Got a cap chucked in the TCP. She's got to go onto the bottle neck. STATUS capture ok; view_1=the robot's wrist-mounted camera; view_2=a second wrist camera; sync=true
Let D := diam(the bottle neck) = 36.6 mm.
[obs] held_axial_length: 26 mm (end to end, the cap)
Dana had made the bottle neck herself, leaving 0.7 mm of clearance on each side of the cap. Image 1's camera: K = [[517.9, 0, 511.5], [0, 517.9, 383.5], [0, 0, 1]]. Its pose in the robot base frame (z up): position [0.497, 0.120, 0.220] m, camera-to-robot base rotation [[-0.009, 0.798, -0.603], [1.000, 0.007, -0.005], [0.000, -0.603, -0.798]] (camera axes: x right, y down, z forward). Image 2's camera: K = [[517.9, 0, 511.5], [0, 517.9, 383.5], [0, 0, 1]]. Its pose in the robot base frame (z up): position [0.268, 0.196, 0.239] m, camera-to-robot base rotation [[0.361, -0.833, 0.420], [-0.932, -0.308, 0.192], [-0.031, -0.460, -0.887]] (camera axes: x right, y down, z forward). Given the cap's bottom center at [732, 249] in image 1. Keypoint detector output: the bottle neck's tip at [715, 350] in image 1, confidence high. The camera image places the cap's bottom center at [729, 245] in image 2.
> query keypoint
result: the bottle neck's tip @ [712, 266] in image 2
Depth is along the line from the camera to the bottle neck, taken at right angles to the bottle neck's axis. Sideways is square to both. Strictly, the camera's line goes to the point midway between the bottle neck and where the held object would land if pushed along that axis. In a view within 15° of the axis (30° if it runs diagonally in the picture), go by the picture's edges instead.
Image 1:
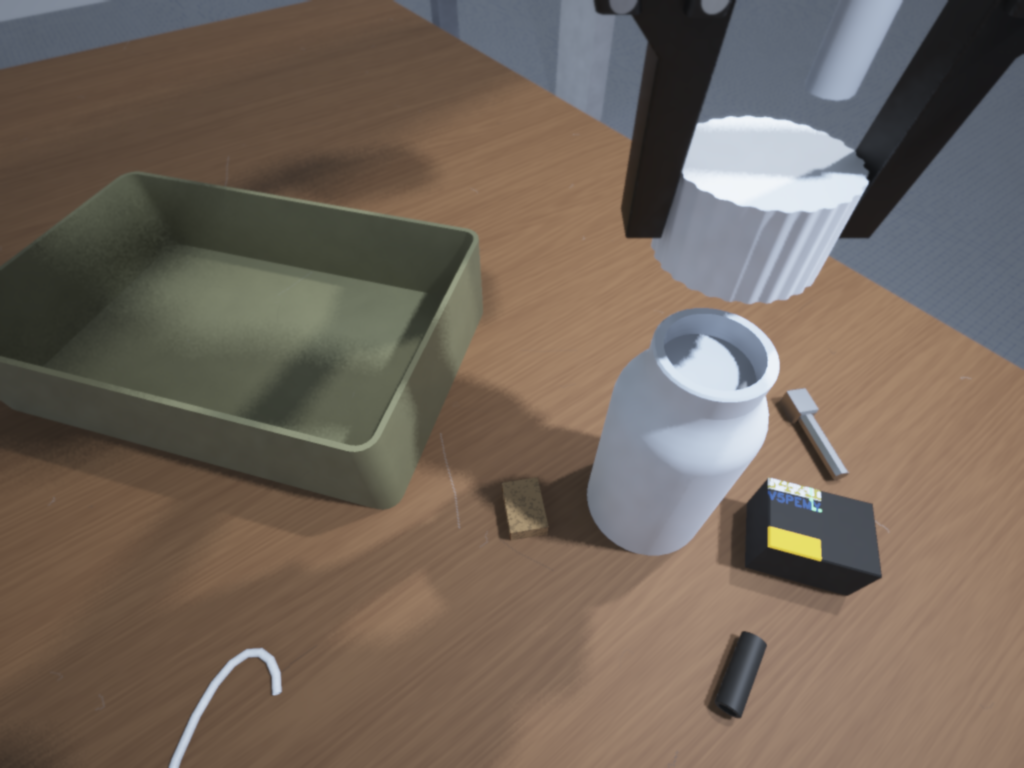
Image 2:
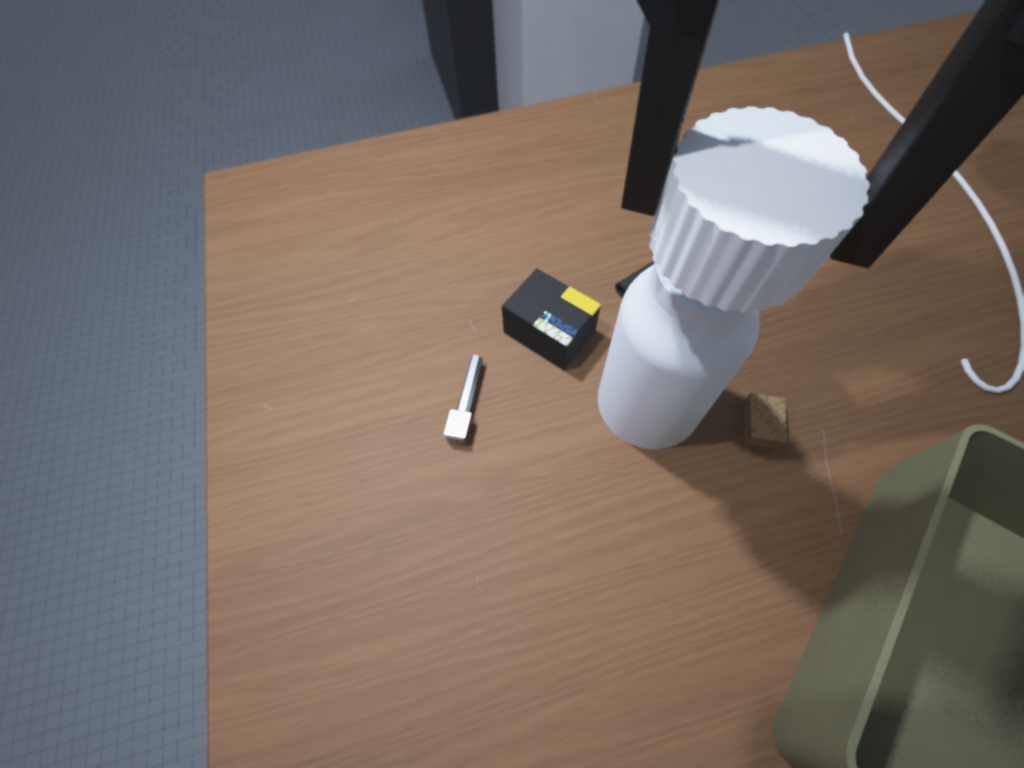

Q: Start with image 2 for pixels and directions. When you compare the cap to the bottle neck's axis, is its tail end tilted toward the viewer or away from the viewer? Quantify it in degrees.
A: 1.5 deg toward
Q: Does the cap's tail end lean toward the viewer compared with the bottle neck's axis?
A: yes
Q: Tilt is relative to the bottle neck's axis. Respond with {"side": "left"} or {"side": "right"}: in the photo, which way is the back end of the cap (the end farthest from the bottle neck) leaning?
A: {"side": "right"}
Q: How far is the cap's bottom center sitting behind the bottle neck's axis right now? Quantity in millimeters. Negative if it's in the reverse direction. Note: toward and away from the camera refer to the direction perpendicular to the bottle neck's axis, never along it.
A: -14.7
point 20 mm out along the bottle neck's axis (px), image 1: [738, 300]
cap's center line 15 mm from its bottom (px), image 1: [751, 199]
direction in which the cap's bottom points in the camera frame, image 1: [0.02, 0.63, 0.78]
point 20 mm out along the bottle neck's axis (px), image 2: [733, 221]
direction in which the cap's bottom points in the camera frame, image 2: [0.02, 0.43, 0.90]
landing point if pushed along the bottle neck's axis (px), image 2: [702, 300]
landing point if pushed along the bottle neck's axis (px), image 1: [705, 314]
